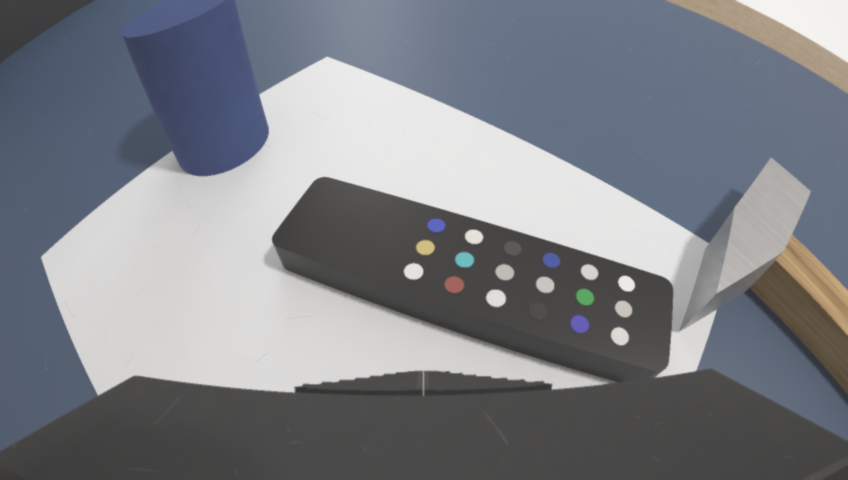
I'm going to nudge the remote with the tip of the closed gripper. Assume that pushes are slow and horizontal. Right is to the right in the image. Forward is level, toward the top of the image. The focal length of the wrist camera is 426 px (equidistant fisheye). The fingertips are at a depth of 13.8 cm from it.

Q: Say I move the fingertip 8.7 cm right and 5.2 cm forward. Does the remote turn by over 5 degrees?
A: Yes.

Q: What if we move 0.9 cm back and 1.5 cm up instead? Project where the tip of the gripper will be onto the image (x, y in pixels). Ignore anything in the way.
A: (423, 406)

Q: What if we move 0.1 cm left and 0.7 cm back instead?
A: (419, 413)

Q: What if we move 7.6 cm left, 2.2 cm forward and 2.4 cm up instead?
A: (204, 298)

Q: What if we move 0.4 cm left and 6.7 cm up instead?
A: (400, 292)

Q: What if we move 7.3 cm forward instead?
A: (423, 227)

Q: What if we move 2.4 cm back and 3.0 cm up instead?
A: (422, 447)
